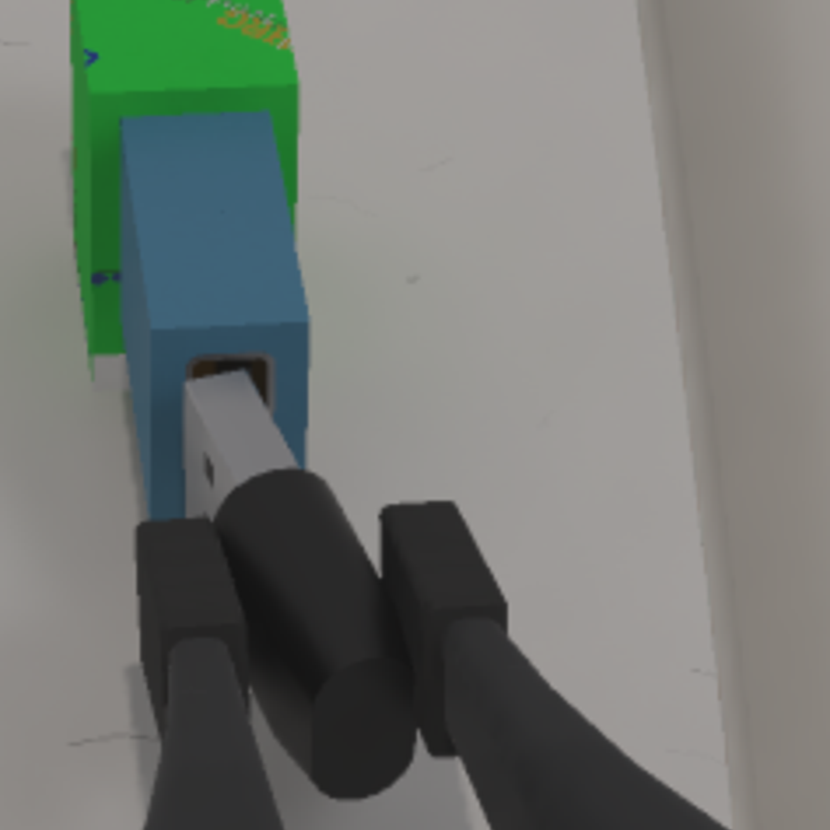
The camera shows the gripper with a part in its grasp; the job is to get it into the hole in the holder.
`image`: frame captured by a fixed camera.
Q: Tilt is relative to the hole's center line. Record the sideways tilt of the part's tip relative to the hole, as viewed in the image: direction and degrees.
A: Left, 12.2°
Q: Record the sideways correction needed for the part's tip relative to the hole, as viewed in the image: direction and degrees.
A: Right, 12.2°
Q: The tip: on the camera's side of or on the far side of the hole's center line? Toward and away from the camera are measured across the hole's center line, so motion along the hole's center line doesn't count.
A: camera's side
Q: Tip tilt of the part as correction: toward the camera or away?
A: As correction, the tip should be tilted 1.5° away from the camera.
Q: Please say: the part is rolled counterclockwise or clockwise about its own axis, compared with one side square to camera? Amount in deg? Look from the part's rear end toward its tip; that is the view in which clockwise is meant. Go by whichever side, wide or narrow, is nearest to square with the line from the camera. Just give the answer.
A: clockwise, 20.9 degrees
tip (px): [214, 442]
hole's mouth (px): [229, 431]
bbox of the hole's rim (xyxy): [192, 357, 267, 504]
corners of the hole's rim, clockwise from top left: [193, 360], [267, 357], [264, 500], [192, 504]
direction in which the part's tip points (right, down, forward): [-0.35, -0.62, 0.70]
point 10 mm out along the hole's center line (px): [244, 524]
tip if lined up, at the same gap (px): [232, 451]
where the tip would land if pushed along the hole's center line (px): [211, 422]
